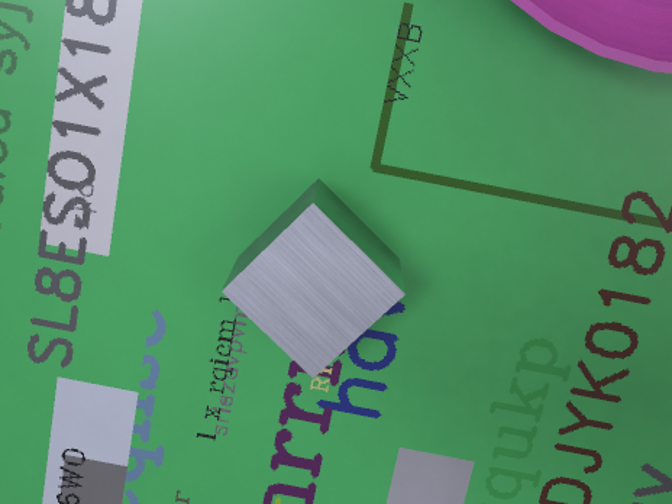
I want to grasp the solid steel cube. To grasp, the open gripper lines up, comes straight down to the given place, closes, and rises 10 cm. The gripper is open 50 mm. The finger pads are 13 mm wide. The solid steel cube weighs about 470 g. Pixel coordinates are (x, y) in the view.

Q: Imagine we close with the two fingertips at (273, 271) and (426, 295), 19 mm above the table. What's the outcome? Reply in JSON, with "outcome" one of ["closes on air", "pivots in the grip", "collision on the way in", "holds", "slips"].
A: {"outcome": "collision on the way in"}
